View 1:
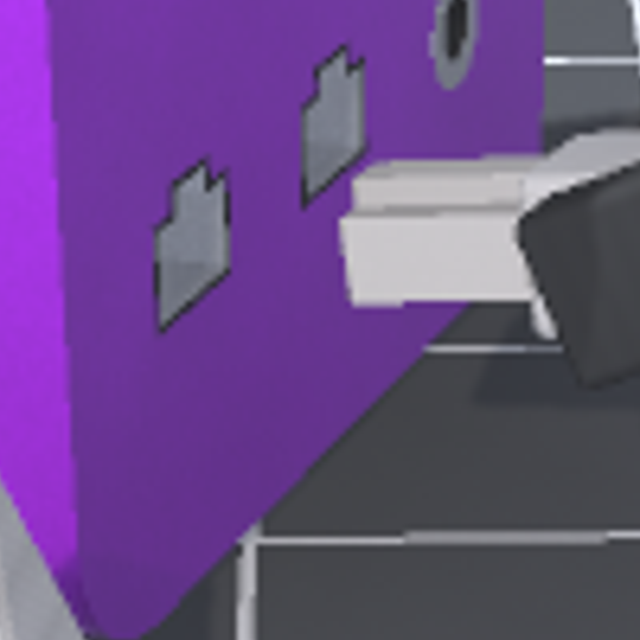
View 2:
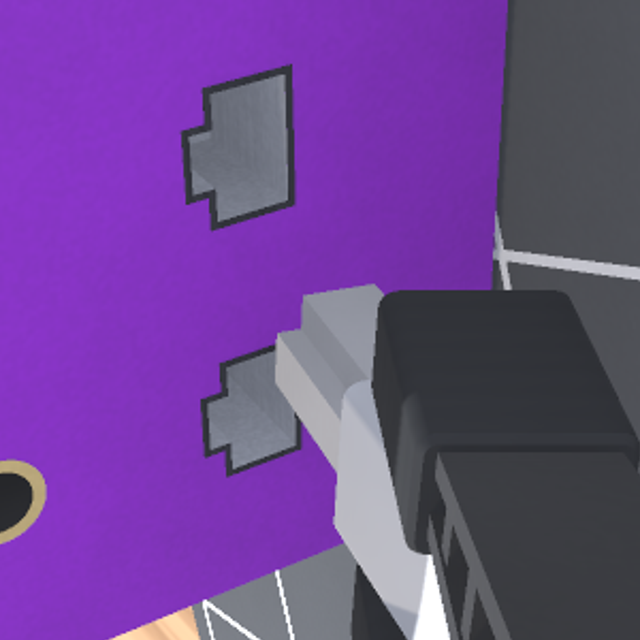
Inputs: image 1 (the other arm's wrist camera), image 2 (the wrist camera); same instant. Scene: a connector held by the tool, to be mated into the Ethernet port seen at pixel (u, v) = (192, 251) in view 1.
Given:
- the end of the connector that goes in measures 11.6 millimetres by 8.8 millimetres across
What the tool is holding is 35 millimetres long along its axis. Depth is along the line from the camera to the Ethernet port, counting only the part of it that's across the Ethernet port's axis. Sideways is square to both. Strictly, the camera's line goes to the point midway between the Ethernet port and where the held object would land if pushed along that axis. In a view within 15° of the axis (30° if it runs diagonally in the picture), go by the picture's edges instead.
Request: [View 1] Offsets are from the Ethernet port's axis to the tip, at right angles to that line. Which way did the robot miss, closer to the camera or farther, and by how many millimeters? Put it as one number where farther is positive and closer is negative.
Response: +11.8 mm

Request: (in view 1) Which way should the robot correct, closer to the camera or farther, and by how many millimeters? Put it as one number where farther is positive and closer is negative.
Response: -11.8 mm

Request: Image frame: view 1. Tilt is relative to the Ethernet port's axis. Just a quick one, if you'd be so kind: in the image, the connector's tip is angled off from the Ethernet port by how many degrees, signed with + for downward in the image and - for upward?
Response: +8°

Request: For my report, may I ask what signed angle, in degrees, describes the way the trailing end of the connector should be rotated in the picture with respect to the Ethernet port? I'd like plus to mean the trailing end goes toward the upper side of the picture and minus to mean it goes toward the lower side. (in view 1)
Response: -8°

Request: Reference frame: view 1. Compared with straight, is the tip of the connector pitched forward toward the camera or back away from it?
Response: The tip is pitched back away from the camera.

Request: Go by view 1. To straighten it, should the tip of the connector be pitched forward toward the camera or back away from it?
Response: The tip should be pitched forward toward the camera.

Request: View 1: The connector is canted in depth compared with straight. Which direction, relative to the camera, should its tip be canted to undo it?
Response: Toward the camera

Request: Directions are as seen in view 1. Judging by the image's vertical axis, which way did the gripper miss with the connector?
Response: Up

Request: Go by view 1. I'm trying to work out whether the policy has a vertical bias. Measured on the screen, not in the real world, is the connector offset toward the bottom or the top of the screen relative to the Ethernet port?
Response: Top

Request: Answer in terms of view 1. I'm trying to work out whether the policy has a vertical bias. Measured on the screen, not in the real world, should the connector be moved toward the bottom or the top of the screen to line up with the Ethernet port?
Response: Bottom

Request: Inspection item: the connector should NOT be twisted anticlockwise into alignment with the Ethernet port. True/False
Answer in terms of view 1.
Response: False

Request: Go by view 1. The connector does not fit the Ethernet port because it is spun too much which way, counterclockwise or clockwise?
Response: clockwise
